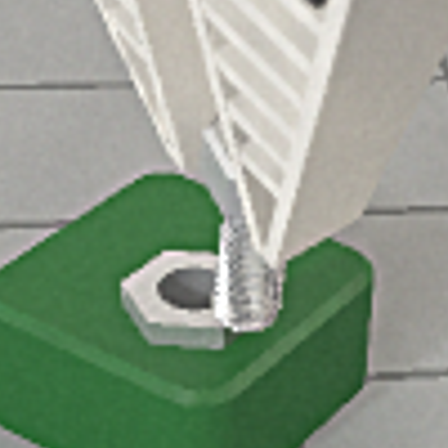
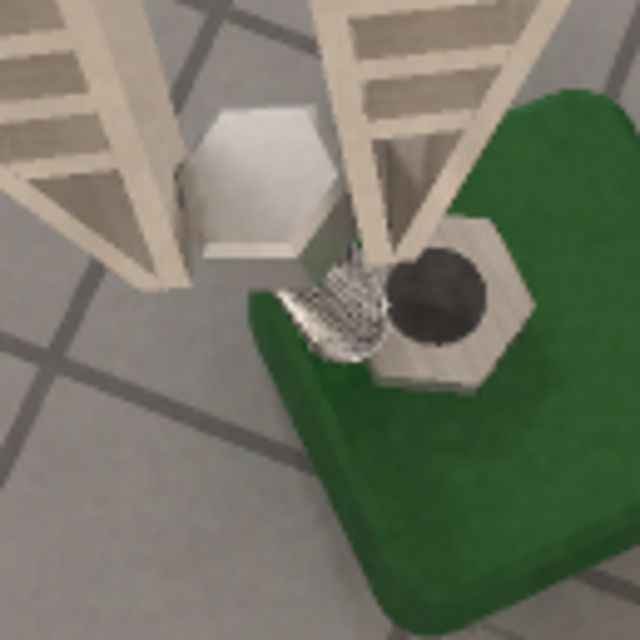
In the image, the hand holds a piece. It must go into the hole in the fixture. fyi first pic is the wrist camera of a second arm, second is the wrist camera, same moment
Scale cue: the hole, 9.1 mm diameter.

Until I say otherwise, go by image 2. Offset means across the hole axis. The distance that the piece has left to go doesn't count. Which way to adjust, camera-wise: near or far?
Far.

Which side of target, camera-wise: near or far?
Near.

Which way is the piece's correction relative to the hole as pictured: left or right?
Right

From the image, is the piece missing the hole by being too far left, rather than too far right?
Yes

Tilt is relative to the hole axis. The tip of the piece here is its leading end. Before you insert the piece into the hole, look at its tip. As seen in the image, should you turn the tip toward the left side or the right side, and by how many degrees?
The left side, 16 degrees

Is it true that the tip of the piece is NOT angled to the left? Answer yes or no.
yes
